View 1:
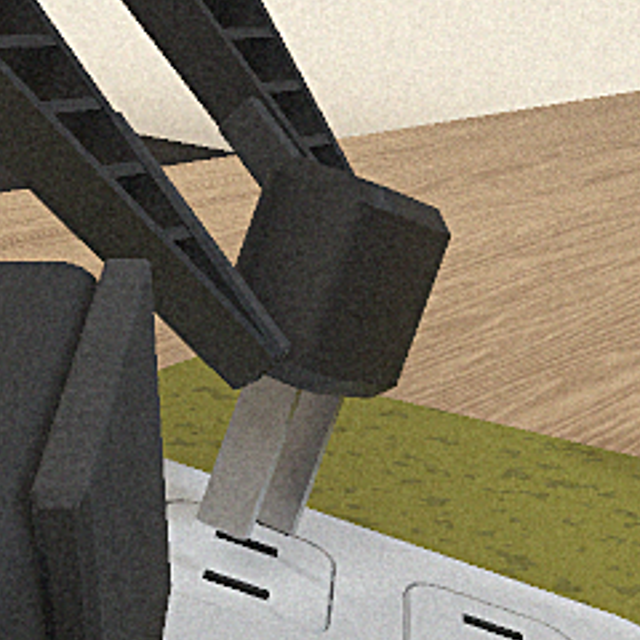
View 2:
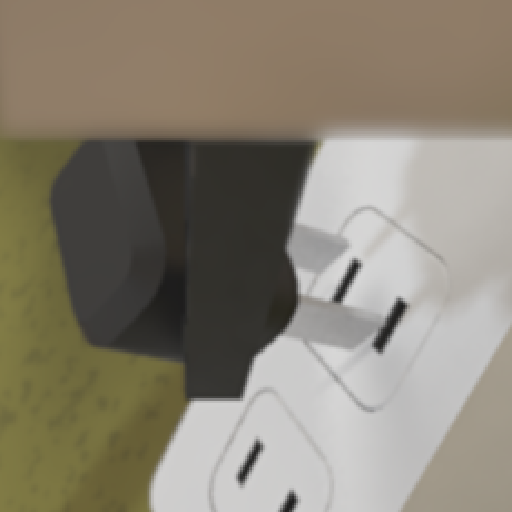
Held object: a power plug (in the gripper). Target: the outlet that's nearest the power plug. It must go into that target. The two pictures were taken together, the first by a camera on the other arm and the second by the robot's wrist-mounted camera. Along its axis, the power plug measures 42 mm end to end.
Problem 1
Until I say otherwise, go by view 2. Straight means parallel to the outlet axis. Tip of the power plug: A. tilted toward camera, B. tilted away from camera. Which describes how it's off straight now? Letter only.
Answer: B

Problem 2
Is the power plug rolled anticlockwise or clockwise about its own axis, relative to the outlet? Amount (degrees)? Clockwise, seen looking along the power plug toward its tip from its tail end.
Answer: 25 deg clockwise

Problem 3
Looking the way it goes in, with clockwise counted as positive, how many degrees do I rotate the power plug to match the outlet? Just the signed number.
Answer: -25

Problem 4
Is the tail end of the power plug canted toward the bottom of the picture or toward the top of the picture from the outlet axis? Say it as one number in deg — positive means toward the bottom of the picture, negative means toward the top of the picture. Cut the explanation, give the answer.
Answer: 3

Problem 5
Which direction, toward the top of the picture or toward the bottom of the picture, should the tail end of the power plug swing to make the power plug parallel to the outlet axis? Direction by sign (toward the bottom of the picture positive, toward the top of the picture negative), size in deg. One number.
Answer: -3

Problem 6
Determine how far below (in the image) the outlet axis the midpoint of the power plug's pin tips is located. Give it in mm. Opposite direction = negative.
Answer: -0.6

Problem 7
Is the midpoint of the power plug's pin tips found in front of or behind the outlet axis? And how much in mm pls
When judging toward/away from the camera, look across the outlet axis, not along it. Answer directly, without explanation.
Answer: 1.2 mm in front
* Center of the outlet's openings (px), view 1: [241, 563]
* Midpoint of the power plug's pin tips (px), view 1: [245, 529]
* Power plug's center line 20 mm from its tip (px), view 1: [304, 364]
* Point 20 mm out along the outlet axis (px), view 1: [299, 405]
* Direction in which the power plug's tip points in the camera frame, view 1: [-0.34, 0.94, 0.09]
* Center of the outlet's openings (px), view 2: [366, 303]
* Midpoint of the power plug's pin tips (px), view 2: [351, 294]
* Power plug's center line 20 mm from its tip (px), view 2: [237, 264]
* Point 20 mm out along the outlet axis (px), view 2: [243, 261]
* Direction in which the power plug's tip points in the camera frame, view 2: [0.80, 0.21, 0.56]
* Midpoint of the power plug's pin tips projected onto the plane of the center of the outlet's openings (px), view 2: [373, 301]
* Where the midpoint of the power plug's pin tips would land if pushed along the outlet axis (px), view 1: [235, 557]
